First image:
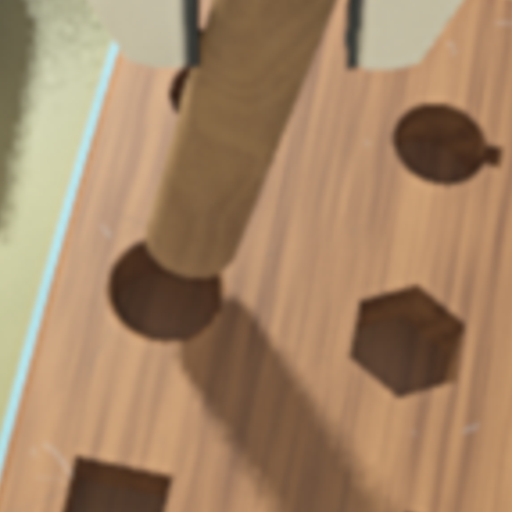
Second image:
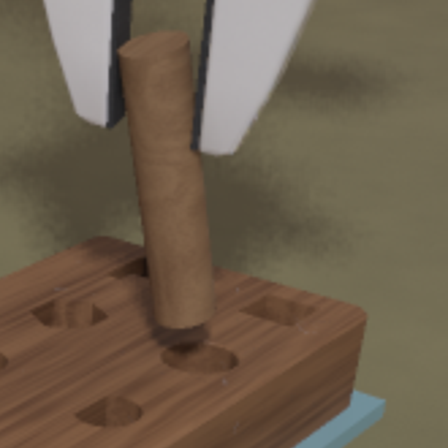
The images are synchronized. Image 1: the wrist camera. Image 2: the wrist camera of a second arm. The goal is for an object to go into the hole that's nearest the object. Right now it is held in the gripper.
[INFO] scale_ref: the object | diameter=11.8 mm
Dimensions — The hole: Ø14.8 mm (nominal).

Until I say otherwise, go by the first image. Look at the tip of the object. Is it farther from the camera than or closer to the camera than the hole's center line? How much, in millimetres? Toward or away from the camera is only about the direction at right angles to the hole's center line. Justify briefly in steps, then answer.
The first image: lower end at (192, 238), hole at (166, 288)
The second image: lower end at (185, 312), hole at (199, 356)
Let g be the gap along the axis, d the offset away from the first image's camera, and s the offset to the right in the first image
s ≈ 2.8 mm
In the first image it looks 6.4 mm out along the axis: 0.4 g + 0.92 d - 0.02 s = 6.4
In the second image it looks 8.0 mm out along the axis: 0.91 g - 0.38 d + 0.15 s = 8.0
Solving: g = 9.5 mm, d = 2.9 mm
So: 2.9 mm farther
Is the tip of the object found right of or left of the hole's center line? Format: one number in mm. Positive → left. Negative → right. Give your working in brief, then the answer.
Lower end at (192, 238), hole at (166, 288)
Gap along the axis ≈ 9.6 mm
Pushed straight in, it lands at (189, 270)
Its miss has a component of 21.3 px right
Scale that way ≈ 7.73 px/mm
Offset = 21.3 / 7.73 = 2.8 mm
So: -2.8
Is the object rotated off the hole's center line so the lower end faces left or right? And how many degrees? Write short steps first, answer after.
Lower end at (192, 238)
30 mm back along its center line: (247, 76)
If it were straight, that would be at (204, 113)
The difference has a component of 39.7 px right
At about 9.62 px/mm, that's 39.7 / 9.62 = 4.1 mm
Its upper end leans asin(4.1 / 30) = 8° that way, so its lower end points left
So: 8 degrees left
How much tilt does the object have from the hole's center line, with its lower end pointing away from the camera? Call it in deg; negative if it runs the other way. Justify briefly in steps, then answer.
Lower end at (192, 238)
30 mm back along its center line: (247, 76)
If it were straight, that would be at (204, 113)
The difference has a component of 44.6 px farther from the camera
At about 7.95 px/mm, that's 44.6 / 7.95 = 5.6 mm
Its upper end leans asin(5.6 / 30) = 11° that way, so its lower end points closer to the camera
So: -11
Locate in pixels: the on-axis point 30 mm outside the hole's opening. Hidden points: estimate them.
(173, 178)
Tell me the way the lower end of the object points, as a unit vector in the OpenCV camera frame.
[-0.23, 0.40, 0.88]
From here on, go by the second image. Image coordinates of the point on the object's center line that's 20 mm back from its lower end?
(173, 213)
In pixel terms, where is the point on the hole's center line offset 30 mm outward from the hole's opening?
(217, 203)
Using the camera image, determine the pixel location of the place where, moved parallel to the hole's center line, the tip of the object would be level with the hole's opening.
(180, 358)
